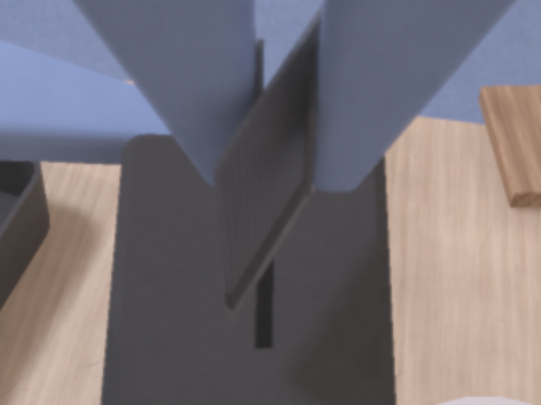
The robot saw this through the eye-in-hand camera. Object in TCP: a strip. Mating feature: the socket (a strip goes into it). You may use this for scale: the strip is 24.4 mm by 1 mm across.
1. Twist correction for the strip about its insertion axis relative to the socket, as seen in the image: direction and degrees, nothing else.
counterclockwise 30°
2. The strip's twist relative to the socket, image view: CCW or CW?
CW
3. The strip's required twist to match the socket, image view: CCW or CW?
CCW
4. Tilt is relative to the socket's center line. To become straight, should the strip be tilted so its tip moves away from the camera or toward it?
It should be tilted so its tip moves toward the camera.
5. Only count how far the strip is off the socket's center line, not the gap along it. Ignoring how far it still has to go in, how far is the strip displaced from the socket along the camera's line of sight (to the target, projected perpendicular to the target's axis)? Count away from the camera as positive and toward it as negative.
-1.3 mm
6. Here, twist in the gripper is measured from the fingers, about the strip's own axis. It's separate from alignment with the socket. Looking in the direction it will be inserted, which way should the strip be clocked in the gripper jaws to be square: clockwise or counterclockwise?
Counterclockwise
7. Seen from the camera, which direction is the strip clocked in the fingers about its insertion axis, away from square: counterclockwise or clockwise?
clockwise
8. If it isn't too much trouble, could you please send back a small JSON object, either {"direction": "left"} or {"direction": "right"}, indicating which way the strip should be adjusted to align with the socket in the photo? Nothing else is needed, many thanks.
{"direction": "left"}
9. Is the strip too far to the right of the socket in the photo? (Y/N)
Y
